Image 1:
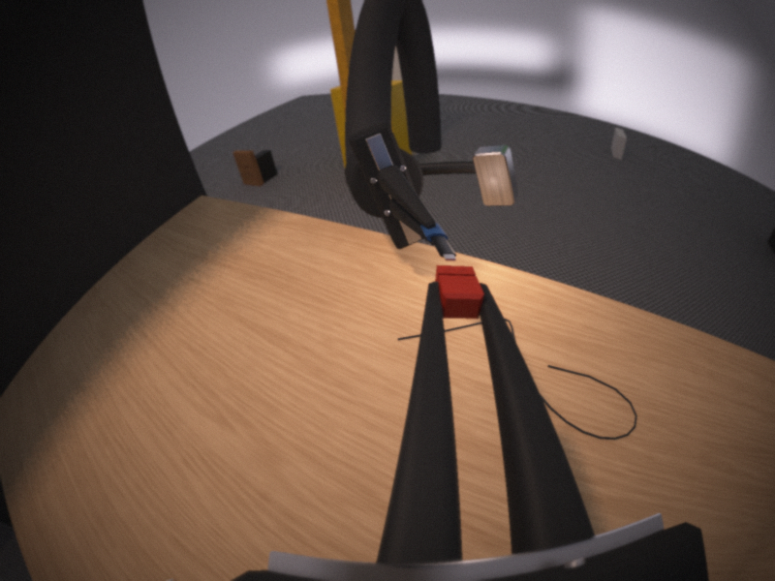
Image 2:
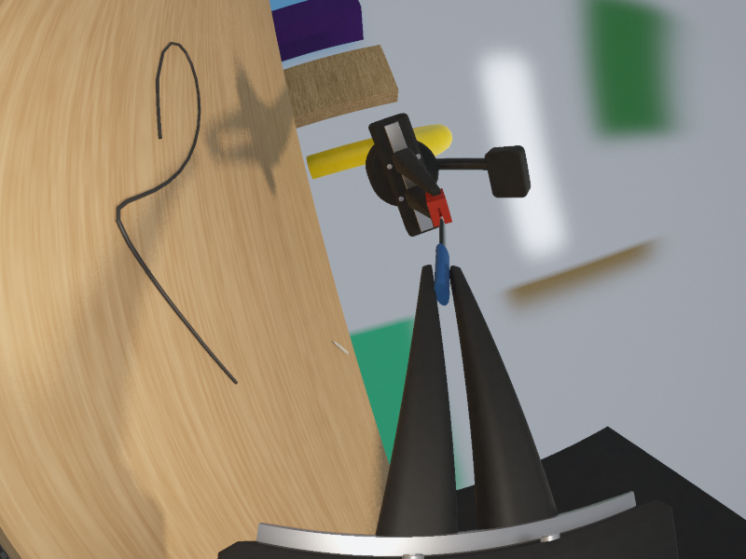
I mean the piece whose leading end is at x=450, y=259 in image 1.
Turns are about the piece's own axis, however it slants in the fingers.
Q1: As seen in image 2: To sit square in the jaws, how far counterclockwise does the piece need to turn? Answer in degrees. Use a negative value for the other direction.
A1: -22
